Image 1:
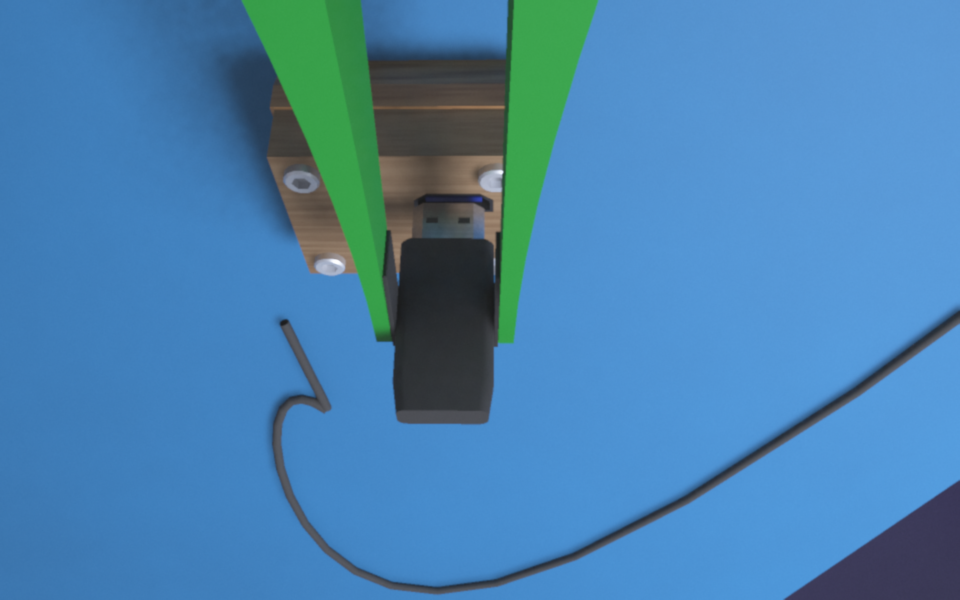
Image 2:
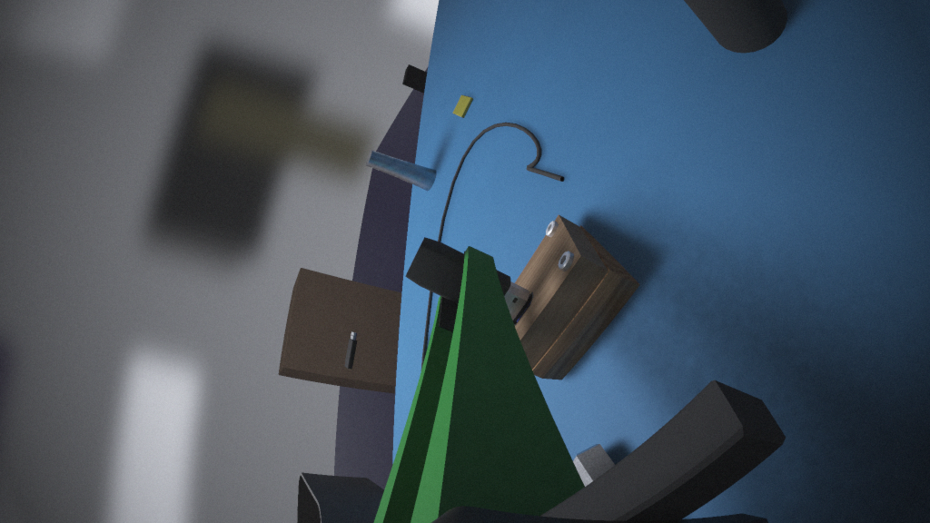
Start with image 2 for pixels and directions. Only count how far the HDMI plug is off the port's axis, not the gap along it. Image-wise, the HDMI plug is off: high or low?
High
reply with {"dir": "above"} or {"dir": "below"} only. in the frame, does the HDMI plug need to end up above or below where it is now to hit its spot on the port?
{"dir": "below"}
